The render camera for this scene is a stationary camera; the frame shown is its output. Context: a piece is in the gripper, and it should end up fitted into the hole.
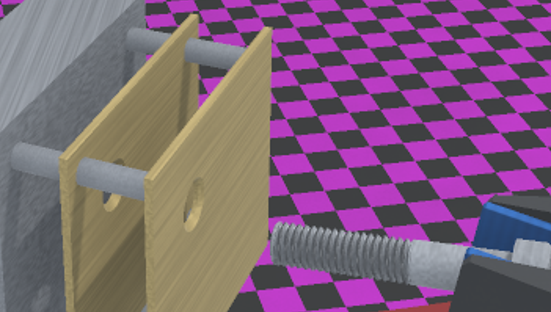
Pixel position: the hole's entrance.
(194, 204)
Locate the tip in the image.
(276, 242)
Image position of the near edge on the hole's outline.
(187, 202)
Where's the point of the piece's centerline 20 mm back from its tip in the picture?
(387, 258)
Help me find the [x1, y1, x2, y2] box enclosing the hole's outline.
[185, 181, 202, 227]
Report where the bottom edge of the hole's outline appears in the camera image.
(189, 227)
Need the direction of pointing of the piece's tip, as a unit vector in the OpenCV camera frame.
[-0.90, -0.03, 0.44]
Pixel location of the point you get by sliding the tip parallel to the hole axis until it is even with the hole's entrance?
(201, 224)
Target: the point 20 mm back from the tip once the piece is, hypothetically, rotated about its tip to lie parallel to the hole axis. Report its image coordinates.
(386, 270)
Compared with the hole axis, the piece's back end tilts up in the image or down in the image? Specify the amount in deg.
6° up
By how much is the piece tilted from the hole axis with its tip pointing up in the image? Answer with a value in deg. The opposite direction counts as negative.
-6
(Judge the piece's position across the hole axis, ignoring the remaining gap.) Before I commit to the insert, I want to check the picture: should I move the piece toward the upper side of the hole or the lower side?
Move it toward the upper side in the picture.
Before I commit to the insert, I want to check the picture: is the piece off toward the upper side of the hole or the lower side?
It's off toward the lower side in the picture.
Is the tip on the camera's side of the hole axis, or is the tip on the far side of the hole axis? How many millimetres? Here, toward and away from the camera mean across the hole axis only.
6.7 mm to the far side
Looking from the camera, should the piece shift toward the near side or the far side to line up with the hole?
Near side
